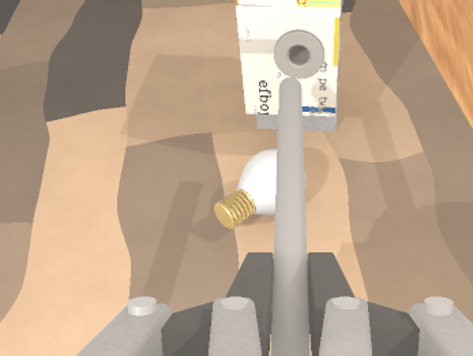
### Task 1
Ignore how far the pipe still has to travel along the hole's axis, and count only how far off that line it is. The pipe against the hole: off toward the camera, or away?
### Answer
toward the camera

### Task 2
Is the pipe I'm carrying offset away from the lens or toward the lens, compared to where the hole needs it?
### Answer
It's offset toward the lens.

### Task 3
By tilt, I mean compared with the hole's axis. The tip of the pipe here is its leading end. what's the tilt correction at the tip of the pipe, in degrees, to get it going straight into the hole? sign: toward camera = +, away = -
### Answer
+7°

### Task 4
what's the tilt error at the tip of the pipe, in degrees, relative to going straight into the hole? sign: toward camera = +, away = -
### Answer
-7°

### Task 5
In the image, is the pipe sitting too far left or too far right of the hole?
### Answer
Left

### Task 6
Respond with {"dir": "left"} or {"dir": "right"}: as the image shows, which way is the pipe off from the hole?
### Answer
{"dir": "left"}

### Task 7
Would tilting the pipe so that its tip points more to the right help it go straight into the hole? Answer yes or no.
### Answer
yes

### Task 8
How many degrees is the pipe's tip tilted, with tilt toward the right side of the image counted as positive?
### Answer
-4°

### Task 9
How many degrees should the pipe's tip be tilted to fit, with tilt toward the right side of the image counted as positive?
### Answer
4°
